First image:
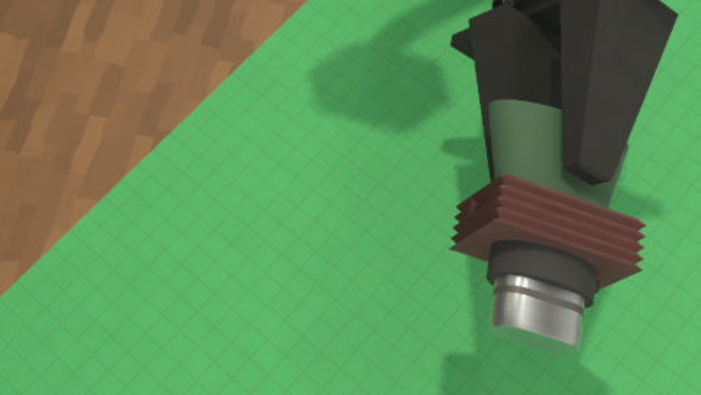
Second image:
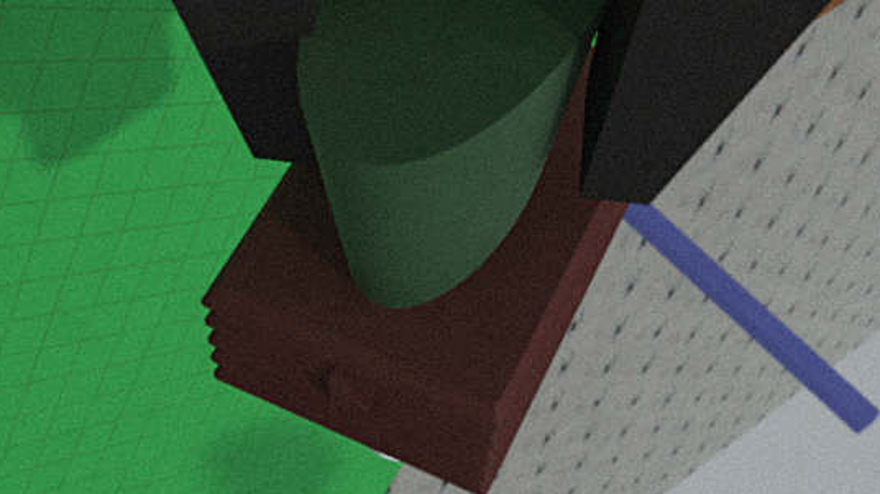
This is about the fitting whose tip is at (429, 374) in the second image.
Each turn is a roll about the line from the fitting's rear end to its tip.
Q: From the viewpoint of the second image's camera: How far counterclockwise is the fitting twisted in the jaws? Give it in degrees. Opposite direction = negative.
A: -18.8
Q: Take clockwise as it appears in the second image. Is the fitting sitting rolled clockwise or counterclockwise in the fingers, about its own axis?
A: Clockwise
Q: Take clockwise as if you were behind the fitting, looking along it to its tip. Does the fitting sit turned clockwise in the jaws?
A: Yes
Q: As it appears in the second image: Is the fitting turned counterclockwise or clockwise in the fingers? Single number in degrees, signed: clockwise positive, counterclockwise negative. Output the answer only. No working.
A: 18.8
